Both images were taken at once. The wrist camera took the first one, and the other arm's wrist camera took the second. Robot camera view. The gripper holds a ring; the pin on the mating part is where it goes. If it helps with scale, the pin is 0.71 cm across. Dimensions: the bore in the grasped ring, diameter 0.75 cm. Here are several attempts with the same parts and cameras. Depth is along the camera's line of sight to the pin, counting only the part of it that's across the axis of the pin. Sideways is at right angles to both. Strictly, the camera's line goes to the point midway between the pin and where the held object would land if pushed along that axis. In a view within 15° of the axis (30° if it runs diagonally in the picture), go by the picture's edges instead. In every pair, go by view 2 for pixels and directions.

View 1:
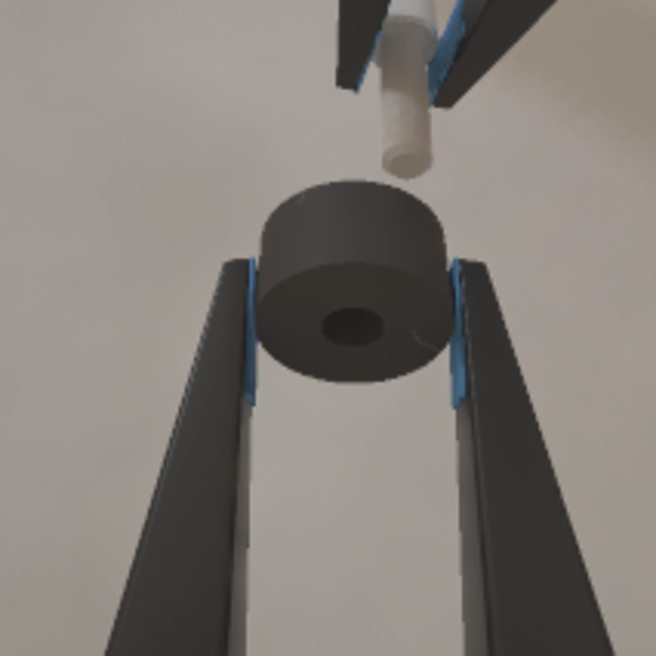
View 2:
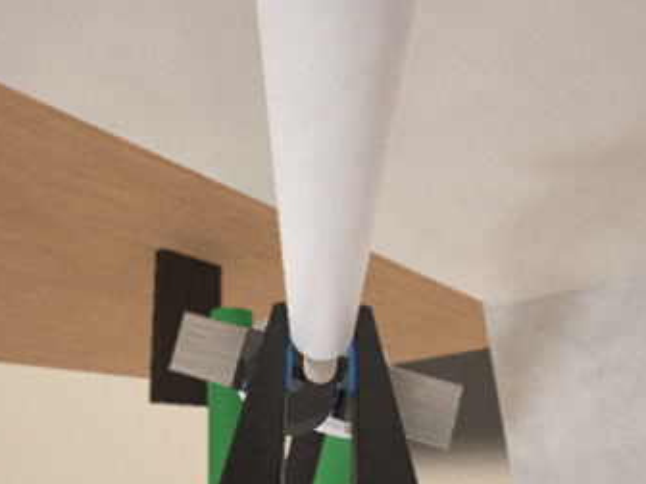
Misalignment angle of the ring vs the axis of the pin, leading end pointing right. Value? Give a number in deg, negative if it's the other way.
0
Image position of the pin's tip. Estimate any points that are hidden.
(319, 368)
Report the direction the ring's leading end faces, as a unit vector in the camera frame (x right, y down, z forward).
[-0.05, -0.49, -0.87]
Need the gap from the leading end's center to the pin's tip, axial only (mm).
14

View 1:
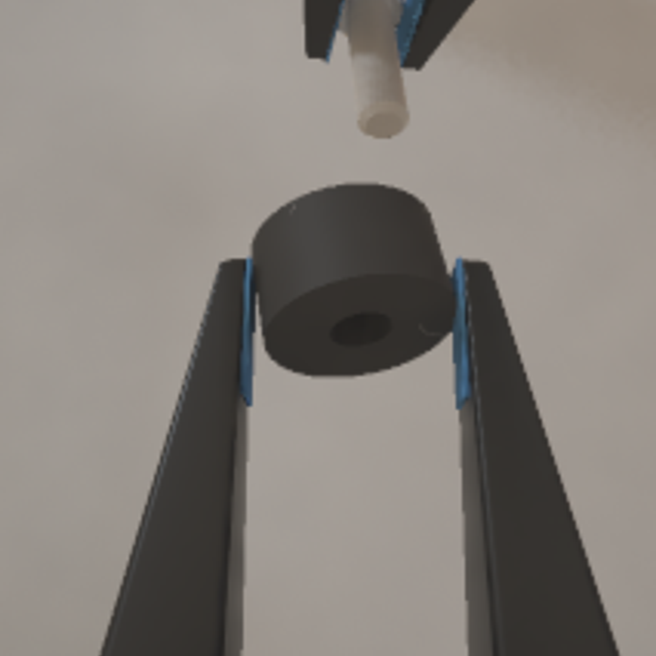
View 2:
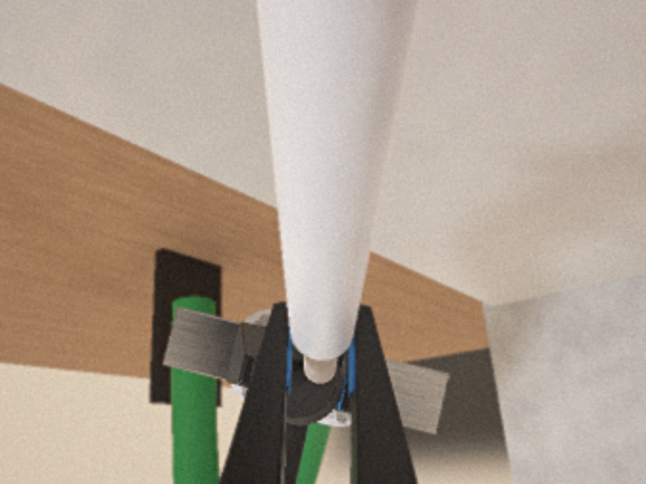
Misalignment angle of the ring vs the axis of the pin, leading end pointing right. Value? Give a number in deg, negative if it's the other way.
-7
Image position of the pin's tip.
(319, 368)
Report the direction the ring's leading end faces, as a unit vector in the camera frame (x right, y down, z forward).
[-0.17, -0.40, -0.90]
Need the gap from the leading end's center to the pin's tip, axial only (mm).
18

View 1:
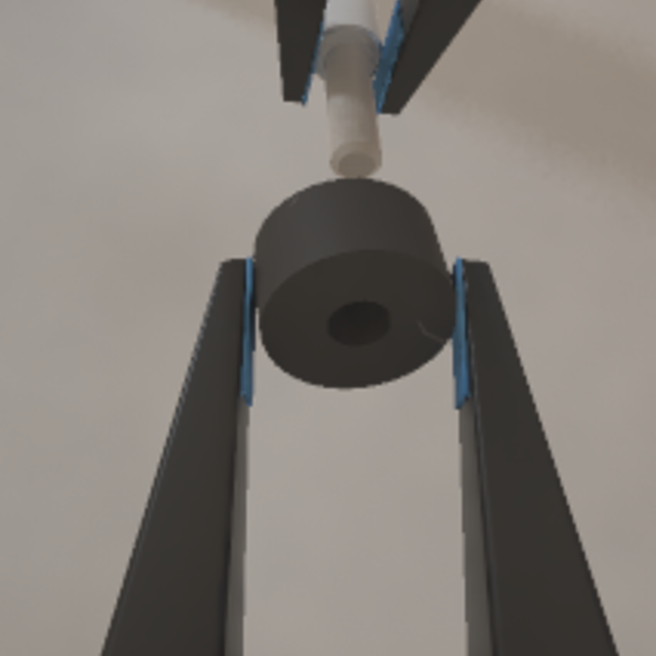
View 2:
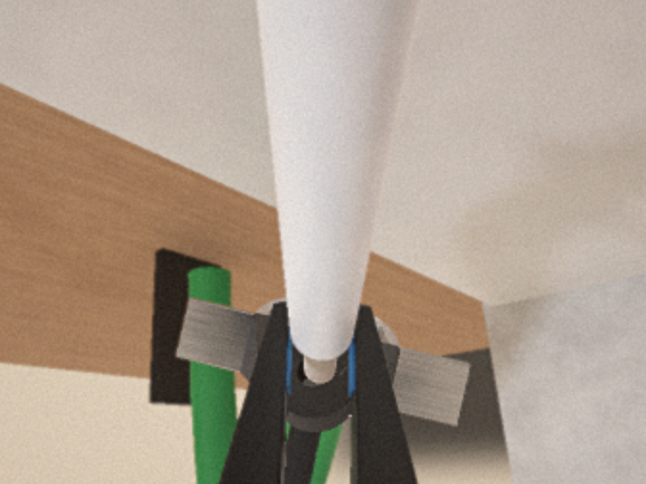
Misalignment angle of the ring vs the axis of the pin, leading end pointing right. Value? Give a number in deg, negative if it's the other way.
-4
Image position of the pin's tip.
(319, 368)
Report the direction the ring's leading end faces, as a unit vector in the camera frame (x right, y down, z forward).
[-0.11, -0.52, -0.85]
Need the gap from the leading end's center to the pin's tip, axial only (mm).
13

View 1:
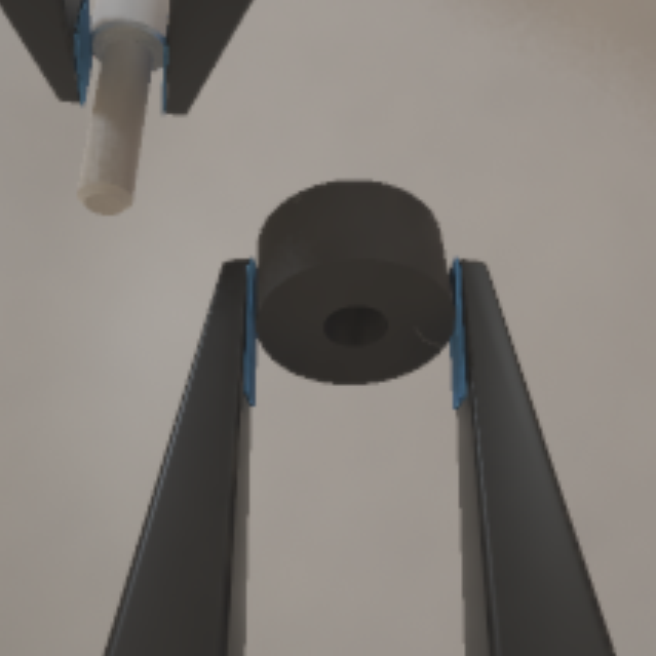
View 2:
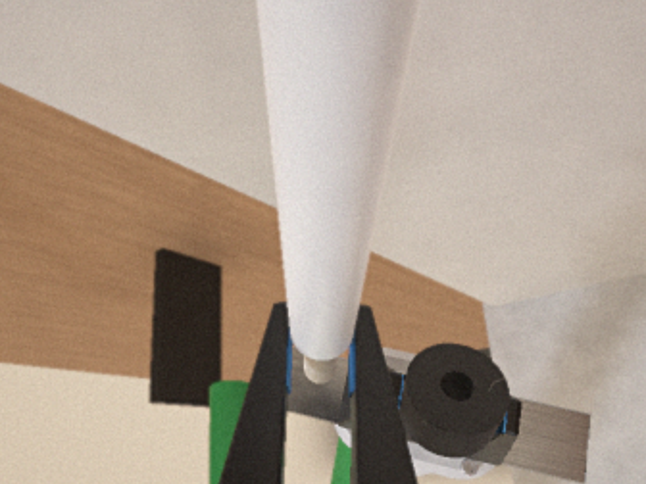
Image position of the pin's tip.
(319, 368)
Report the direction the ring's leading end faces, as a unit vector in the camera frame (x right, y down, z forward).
[-0.03, -0.65, -0.76]
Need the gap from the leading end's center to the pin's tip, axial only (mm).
3
